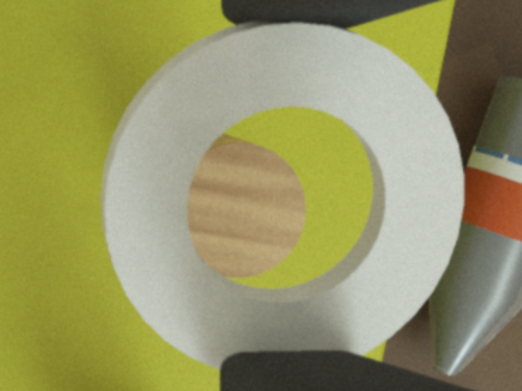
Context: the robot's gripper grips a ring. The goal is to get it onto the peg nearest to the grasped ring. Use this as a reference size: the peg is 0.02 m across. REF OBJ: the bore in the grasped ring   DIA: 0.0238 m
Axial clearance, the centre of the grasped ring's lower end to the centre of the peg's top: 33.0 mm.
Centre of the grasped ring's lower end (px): (277, 195)
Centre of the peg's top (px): (239, 210)
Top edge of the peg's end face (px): (239, 142)
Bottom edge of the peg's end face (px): (239, 277)
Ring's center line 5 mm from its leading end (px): (287, 206)
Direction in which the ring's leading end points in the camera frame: [-0.13, -0.23, 0.96]
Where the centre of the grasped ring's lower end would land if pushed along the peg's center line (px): (226, 170)
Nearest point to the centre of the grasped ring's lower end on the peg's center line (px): (292, 244)
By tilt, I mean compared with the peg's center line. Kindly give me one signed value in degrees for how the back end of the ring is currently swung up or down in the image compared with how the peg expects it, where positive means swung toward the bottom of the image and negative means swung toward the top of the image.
+8°
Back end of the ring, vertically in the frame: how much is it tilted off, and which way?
8°, down
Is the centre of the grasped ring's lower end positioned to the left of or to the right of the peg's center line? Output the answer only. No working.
Left
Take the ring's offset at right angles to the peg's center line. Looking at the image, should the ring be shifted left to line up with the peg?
No
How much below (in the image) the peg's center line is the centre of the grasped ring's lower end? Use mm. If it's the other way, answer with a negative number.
-6
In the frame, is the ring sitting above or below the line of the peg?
Above
